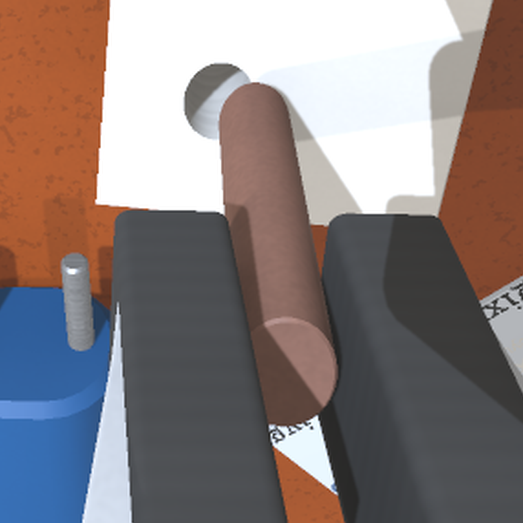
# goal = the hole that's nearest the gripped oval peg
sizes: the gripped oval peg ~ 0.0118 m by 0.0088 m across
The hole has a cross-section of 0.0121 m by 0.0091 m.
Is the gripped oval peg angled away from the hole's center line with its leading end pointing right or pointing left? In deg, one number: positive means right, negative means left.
1
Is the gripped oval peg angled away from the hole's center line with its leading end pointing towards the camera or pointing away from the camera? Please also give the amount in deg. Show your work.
If it were straight, the gripped oval peg would be seen about 38° from end-on
It's seen about 31° from end-on
Its tail end leans 38 - 31 = 7° towards the camera, so its leading end points away from the camera
=> 7° away
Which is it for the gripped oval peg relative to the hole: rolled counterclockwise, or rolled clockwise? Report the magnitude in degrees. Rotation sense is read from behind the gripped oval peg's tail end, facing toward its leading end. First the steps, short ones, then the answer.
Across its leading end, its midline runs from (219, 120) to (289, 125)
Matched to the hole, that would run from (219, 119) to (289, 127)
So it's rolled about 2° counterclockwise
=> 2° counterclockwise
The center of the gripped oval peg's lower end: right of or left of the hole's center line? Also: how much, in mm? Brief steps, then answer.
Leading end at (254, 123), hole at (219, 102)
Gap along the axis ≈ 2.8 mm
Pushed straight in, it lands at (252, 109)
Its miss has a component of 31.9 px right
Scale that way ≈ 7.9 px/mm
Offset = 31.9 / 7.9 = 4.0 mm
=> 4.0 mm right
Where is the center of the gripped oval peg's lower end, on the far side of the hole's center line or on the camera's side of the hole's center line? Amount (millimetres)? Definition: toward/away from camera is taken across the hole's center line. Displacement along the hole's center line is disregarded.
1.6 mm to the far side
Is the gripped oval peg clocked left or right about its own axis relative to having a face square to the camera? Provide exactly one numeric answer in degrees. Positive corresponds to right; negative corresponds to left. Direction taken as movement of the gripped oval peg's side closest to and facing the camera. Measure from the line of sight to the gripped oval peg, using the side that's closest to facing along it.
10
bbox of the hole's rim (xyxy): [183, 62, 255, 139]
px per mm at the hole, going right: 7.9
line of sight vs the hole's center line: 37°
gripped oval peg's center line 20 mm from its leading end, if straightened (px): (270, 240)
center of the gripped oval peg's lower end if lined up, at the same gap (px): (220, 115)
